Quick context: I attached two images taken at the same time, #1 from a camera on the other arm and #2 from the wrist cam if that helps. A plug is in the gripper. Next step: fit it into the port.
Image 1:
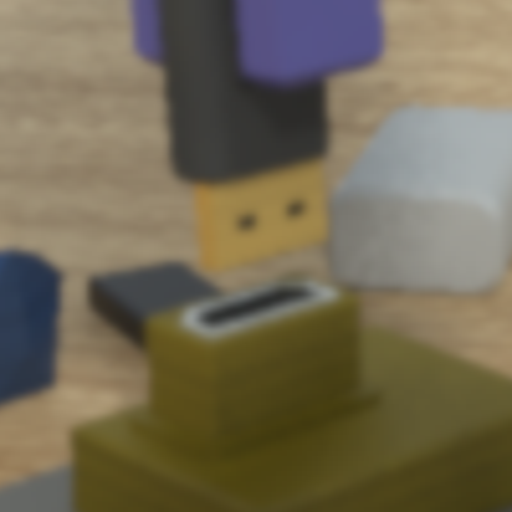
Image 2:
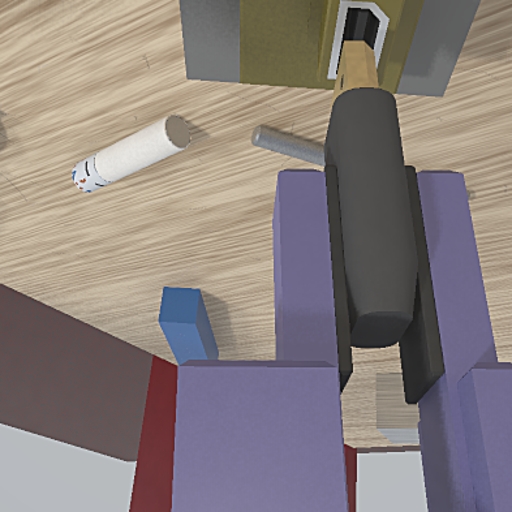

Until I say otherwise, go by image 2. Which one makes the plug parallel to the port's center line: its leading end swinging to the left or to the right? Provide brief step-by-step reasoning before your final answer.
Leading end at (352, 73)
30 mm back along its center line: (371, 262)
If it were straight, that would be at (350, 261)
The difference has a component of 21.7 px to the right
At about 8.24 px/mm, that's 21.7 / 8.24 = 2.6 mm
Its back end leans asin(2.6 / 30) = 5° that way, so its leading end points to the left
So: Right
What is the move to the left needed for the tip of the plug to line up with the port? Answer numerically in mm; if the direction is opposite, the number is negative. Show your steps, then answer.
Leading end at (352, 73), port at (358, 43)
Gap along the axis ≈ 5.5 mm
Pushed straight in, it lands at (352, 44)
Its miss has a component of 5.1 px to the left
Scale that way ≈ 6.85 px/mm
Offset = 5.1 / 6.85 = 0.7 mm
So: -0.7
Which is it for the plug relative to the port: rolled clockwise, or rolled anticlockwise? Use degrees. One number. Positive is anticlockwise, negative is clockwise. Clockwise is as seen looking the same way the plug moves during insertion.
-1
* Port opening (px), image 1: (254, 305)
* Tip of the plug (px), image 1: (259, 254)
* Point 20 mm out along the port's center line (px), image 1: (250, 112)
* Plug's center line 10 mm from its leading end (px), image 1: (252, 156)
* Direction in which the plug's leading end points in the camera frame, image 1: [0.06, 0.98, 0.19]
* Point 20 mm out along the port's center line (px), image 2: (357, 156)
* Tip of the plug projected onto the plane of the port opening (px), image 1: (260, 307)
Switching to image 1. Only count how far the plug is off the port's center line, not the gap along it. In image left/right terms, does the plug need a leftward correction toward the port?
Yes
